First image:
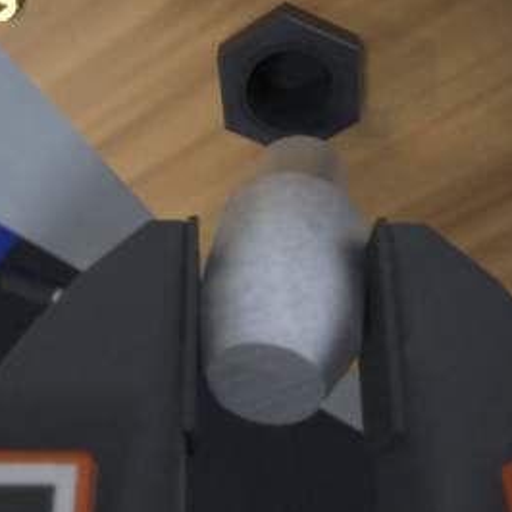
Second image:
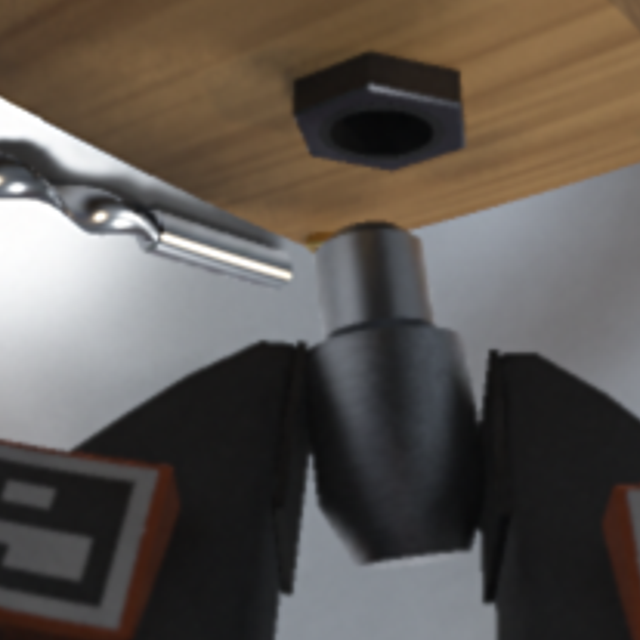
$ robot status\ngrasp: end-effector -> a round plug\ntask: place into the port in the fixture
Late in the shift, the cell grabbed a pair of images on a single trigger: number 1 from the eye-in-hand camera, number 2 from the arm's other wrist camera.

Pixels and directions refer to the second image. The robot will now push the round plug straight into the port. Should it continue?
Not yet. Swing the round plug's back end 7° left and 2° away from the camera, pivoting on its leading end. Shift the round plug 1.8 mm right and 3.6 mm away from the camera. Then guide it straight in.
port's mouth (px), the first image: (290,91)
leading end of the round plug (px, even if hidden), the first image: (303,168)
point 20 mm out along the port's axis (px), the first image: (292,163)
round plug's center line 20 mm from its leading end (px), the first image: (286,266)
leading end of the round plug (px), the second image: (366,237)
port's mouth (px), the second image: (381,133)
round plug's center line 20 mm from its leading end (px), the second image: (390,404)
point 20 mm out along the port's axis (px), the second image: (382,286)
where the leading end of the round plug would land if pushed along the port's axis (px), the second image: (367,120)
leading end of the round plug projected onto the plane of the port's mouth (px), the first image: (300,113)
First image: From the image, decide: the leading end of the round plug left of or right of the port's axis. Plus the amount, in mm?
right, 1.4 mm
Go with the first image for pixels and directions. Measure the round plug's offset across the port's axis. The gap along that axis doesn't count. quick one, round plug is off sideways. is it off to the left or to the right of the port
to the right
